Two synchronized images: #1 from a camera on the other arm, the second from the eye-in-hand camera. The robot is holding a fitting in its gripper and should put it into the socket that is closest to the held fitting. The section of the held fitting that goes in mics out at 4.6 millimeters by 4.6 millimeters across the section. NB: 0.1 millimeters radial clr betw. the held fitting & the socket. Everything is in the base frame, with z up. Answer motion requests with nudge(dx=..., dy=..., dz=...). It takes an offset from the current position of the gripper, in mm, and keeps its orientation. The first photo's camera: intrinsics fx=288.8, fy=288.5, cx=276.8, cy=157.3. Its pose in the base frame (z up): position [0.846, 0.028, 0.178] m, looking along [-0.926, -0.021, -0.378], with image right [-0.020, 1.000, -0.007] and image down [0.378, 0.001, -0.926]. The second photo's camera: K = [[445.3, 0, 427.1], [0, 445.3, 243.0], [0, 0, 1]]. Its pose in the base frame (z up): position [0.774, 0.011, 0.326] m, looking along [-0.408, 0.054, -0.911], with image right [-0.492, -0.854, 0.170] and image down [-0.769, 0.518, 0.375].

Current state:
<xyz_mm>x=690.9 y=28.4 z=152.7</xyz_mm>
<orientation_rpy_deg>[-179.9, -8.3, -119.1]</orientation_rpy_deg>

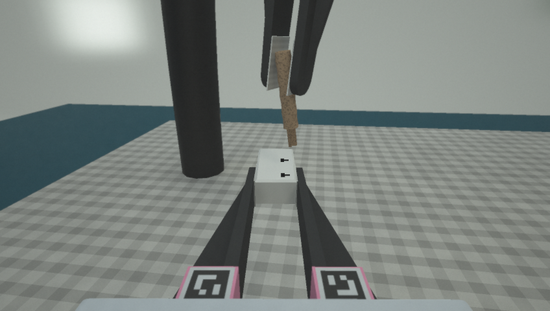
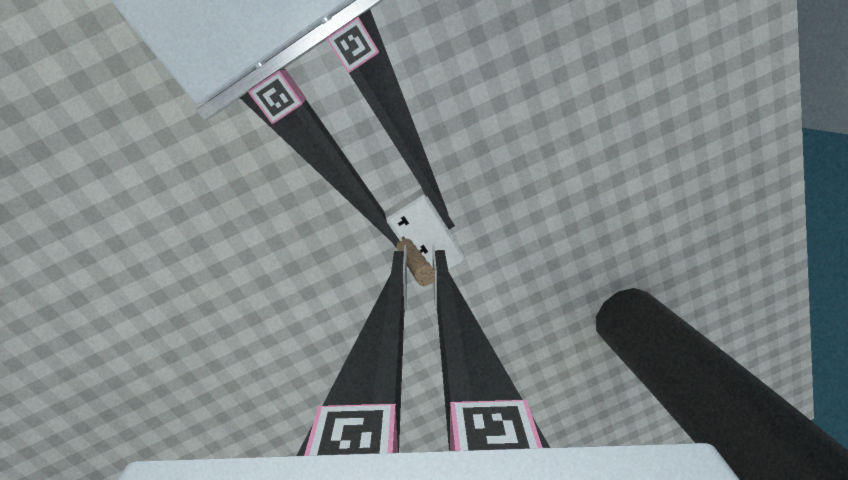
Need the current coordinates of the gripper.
x=690.9 y=28.4 z=152.7

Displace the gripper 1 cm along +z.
nudge(dx=0.0, dy=0.0, dz=10.0)
